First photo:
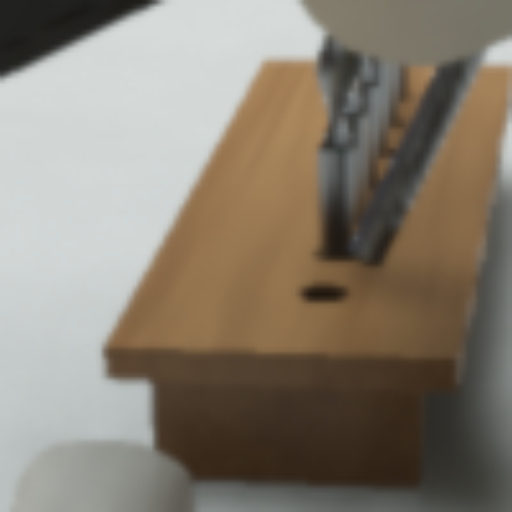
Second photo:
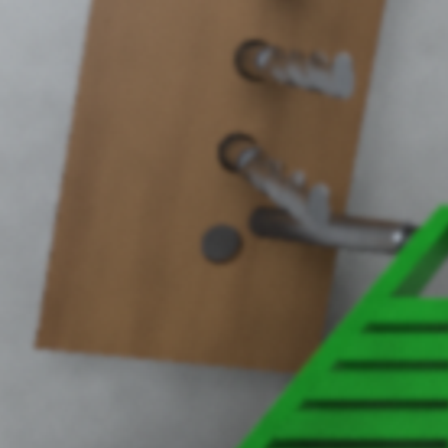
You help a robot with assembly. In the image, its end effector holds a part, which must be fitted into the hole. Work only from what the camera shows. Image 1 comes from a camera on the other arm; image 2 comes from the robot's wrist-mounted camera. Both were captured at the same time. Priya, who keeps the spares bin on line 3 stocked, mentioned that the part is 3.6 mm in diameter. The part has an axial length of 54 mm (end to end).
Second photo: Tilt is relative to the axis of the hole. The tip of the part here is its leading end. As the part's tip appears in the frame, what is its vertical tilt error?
Tip tilted down

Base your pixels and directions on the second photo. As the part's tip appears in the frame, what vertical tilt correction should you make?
Tip tilted up

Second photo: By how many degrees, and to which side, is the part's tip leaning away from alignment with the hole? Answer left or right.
27 degrees, left

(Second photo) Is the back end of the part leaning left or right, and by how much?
Right, 27°

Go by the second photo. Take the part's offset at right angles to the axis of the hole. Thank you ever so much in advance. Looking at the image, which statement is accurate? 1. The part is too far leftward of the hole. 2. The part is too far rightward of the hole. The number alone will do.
2

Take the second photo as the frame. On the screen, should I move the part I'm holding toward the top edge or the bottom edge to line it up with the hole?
bottom

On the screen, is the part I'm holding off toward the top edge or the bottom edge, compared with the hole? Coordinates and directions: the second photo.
top

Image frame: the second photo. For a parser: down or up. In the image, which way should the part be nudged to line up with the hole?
down
